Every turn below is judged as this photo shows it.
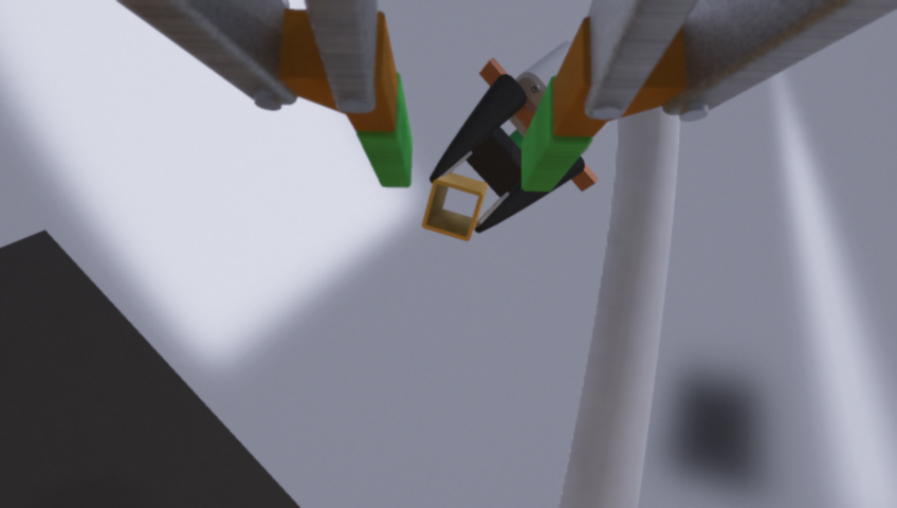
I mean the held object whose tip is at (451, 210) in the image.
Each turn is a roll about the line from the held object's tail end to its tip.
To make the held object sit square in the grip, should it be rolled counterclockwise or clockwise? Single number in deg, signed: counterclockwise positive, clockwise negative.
-31.5

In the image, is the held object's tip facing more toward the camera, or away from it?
toward
